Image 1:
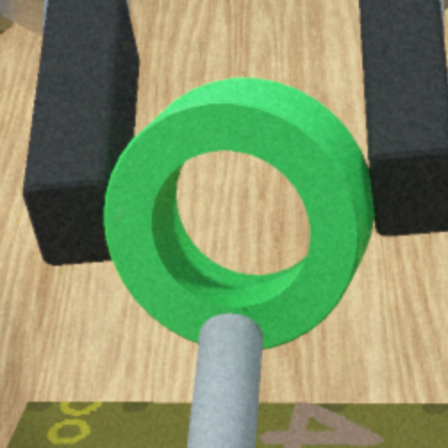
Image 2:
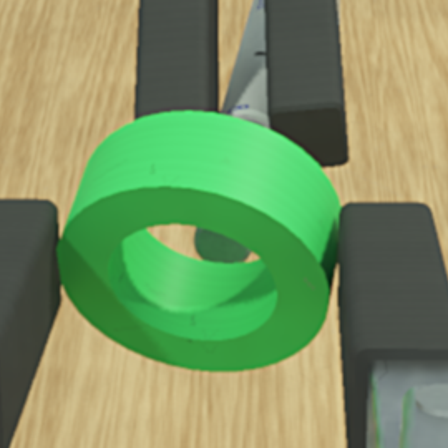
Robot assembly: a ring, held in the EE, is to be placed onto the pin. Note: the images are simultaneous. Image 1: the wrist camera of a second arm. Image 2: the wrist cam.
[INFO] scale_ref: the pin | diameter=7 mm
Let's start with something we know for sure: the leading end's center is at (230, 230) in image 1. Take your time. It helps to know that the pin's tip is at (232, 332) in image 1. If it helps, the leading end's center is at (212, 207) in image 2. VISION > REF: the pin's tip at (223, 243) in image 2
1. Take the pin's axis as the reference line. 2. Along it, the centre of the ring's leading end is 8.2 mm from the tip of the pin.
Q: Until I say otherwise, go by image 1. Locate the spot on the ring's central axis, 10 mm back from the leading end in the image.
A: (249, 204)
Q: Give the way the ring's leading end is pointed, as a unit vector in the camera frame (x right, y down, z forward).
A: [-0.17, 0.39, -0.90]
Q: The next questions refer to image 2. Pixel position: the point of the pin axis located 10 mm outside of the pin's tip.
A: (214, 279)
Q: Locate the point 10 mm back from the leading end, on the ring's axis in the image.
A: (194, 276)
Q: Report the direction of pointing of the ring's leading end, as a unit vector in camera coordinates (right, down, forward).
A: [0.14, -0.69, 0.71]
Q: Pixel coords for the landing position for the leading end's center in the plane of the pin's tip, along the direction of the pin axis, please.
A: (219, 180)
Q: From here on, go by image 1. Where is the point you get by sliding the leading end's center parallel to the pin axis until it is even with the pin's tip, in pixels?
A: (224, 281)
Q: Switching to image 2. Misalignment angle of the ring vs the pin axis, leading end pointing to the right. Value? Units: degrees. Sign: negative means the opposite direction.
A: 1
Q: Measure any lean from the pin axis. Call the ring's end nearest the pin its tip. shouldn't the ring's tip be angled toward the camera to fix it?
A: no
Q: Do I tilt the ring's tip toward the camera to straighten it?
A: No.
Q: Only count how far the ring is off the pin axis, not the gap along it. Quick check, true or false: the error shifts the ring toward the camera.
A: True
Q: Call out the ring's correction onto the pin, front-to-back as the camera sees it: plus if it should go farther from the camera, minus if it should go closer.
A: +7.4 mm
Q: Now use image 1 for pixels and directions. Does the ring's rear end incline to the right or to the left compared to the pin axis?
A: Right
